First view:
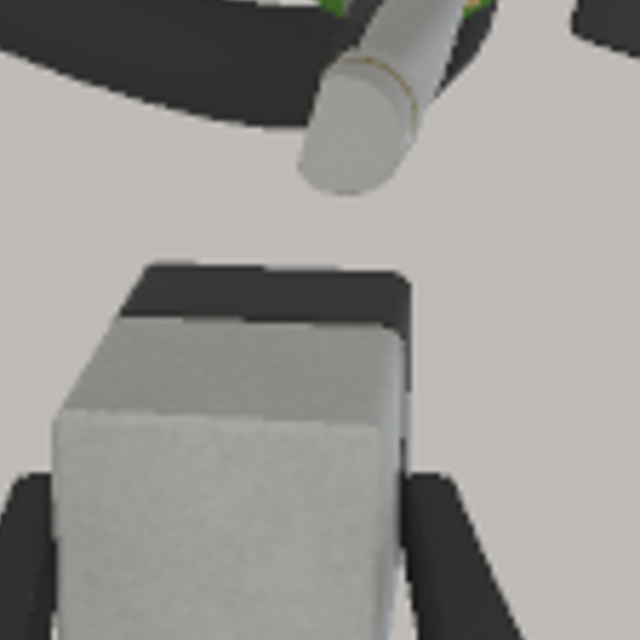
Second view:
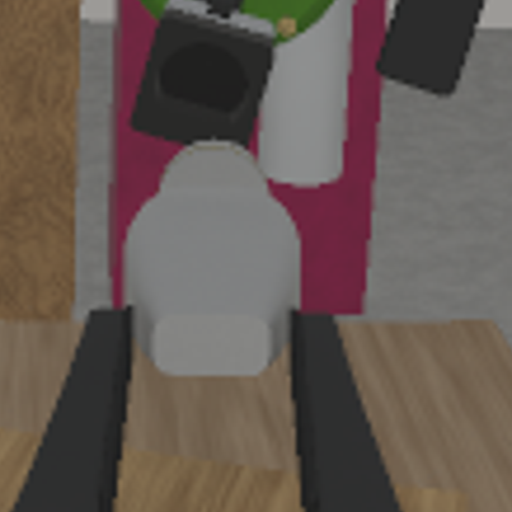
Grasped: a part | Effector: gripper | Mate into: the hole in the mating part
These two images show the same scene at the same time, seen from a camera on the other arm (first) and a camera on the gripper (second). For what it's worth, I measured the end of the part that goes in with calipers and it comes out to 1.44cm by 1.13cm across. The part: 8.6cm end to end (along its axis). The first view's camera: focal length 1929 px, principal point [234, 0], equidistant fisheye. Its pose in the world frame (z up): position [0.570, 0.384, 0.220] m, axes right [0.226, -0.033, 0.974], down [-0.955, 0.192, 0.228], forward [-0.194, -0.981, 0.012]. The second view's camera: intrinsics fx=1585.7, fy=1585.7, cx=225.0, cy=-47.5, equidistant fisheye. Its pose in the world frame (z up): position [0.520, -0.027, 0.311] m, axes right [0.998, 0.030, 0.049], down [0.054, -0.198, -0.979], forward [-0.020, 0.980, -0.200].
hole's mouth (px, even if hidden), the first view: [274, 396]
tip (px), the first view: [342, 135]
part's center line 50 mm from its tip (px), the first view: [409, 51]
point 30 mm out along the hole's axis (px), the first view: [311, 280]
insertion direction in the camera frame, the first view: [-0.14, 0.17, -0.98]
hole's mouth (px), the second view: [202, 88]
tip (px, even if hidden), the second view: [214, 192]
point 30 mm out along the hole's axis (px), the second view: [194, 122]
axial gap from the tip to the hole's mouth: 69 mm
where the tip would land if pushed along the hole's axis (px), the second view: [226, 97]
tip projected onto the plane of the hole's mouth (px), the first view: [270, 341]

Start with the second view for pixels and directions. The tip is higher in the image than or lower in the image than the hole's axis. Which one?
lower

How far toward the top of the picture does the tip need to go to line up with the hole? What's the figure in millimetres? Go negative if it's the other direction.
2

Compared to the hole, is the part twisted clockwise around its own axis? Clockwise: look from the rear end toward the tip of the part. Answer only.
no

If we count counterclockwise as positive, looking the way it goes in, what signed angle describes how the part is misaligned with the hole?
15°

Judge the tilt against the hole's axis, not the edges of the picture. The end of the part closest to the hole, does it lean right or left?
It leans left.

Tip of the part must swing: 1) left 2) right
2

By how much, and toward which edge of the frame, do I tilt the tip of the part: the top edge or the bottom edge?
6° toward the top edge
